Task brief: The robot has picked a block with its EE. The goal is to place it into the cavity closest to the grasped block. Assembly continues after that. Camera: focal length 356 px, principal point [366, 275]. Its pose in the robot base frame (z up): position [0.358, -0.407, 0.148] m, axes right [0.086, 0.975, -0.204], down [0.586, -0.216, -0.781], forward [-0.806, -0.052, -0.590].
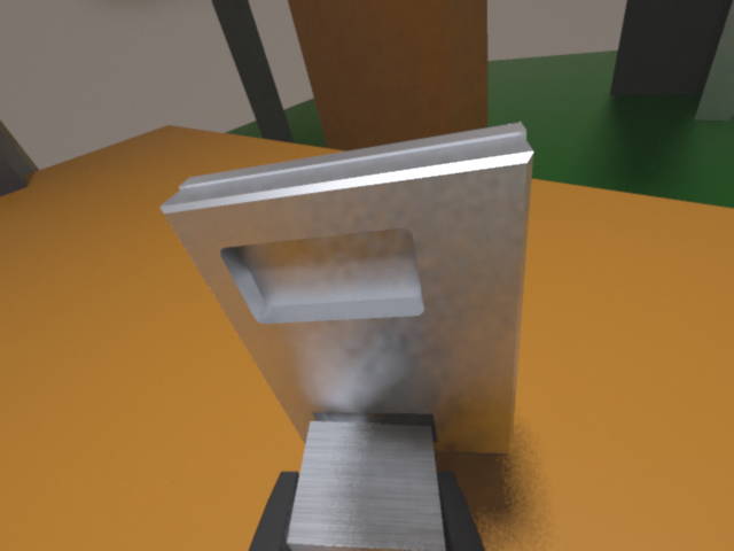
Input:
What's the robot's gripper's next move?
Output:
Tilt the block's tail end 5 deg left and 6 deg away from the camera, pivoting on its leading end. Turn it 12 deg counterclockwise, as seen from its tail end. Move the block 1.3 mm right and 2.5 mm towards the camera. Then push it straight in.
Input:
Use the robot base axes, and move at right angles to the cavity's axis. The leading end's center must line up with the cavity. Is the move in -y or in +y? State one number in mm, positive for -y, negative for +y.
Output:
-1.9
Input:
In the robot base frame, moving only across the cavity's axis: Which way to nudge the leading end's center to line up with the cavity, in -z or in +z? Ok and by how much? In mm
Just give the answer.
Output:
+z, 2.0 mm
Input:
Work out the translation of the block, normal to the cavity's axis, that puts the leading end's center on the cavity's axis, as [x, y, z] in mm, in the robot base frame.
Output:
[0.4, 1.9, 2.0]
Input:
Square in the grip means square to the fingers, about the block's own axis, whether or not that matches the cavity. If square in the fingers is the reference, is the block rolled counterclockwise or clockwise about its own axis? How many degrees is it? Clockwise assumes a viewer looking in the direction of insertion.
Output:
0 deg
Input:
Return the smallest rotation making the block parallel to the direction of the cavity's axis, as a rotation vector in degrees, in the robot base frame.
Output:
[1, 4, -6]
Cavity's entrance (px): [375, 427]
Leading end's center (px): [369, 438]
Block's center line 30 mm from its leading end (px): [365, 544]
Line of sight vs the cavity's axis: 62 deg
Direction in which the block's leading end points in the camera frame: [0.04, -0.55, 0.84]
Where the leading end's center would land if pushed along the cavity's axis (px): [370, 430]
